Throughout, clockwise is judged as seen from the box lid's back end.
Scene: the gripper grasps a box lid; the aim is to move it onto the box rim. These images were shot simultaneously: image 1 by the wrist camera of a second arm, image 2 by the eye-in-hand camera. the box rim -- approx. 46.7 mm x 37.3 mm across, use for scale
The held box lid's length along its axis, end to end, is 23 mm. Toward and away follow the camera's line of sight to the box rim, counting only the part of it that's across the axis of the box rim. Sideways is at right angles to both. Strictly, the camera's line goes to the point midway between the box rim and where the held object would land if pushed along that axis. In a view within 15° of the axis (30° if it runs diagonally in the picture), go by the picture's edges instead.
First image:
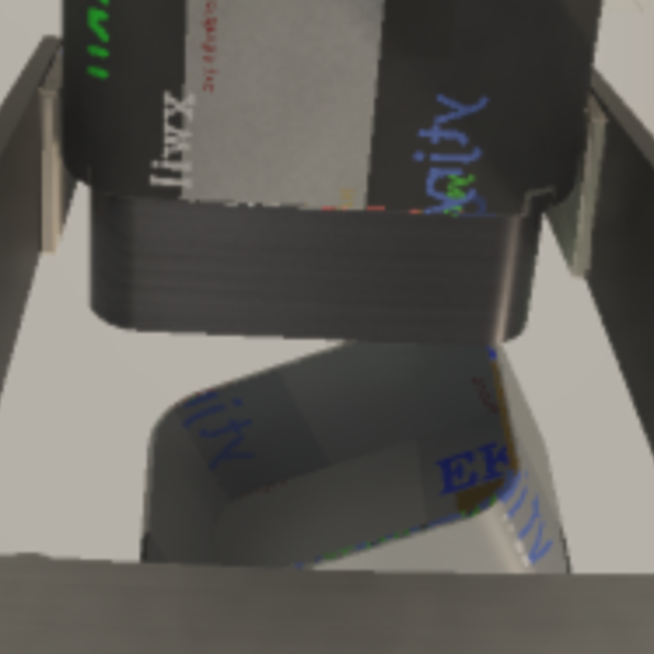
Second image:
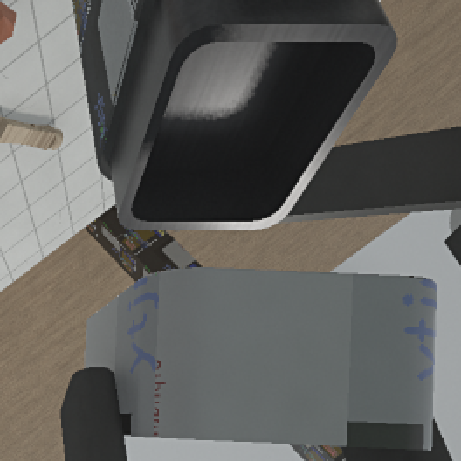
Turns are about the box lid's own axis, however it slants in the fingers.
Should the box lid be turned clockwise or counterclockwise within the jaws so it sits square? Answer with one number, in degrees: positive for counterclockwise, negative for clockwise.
-1
